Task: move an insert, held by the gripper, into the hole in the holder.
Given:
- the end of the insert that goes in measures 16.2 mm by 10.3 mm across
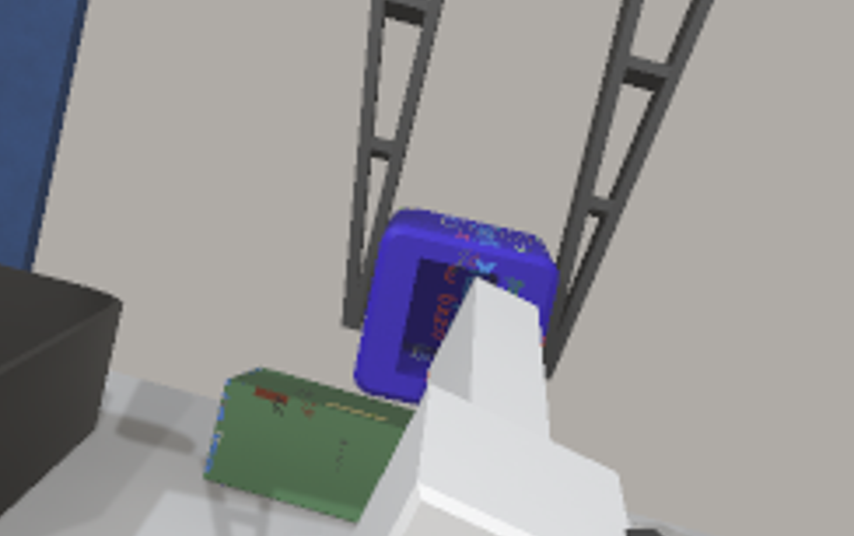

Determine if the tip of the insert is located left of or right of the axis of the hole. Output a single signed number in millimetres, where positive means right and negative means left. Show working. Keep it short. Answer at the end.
Tip at [483, 337], hole at [447, 324]
Gap along the axis ≈ 5.7 mm
Pushed straight in, it lands at [482, 330]
Its miss has a component of 35.4 px right
Scale that way ≈ 6.43 px/mm
Offset = 35.4 / 6.43 = 5.5 mm
Final answer: 5.5
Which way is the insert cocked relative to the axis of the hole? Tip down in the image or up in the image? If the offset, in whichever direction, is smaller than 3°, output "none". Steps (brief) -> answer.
Tip at [483, 337]
50 mm back along its center line: [479, 458]
If it were straight, that would be at [490, 410]
The difference has a component of 48.2 px down in the image
At about 8.11 px/mm, that's 48.2 / 8.11 = 5.9 mm
Its tail end leans asin(5.9 / 50) = 7° that way, so its tip points up in the image
Final answer: Up
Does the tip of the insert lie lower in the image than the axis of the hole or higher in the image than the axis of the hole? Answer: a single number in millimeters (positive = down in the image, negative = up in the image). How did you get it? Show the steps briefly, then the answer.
Tip at [483, 337], hole at [447, 324]
Gap along the axis ≈ 5.7 mm
Pushed straight in, it lands at [482, 330]
Its miss has a component of 6.5 px down in the image
Scale that way ≈ 6.37 px/mm
Offset = 6.5 / 6.37 = 1.0 mm
Final answer: 1.0
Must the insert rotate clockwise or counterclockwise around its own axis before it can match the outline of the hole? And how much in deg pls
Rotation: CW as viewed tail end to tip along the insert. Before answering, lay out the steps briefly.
Across its tip, its midline runs from [456, 324] to [509, 350]
Matched to the hole, that would run from [453, 330] to [512, 343]
So it's rolled about 14° clockwise
Final answer: 14° counterclockwise
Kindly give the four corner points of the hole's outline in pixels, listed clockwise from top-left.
[419, 257], [499, 275], [473, 389], [395, 372]
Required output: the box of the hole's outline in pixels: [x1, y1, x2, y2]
[395, 257, 499, 389]
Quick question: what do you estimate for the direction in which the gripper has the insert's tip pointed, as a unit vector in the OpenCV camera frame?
[-0.01, -0.36, 0.93]
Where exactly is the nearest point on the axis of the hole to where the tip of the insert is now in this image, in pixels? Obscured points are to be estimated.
[446, 330]
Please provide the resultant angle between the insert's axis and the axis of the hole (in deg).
7
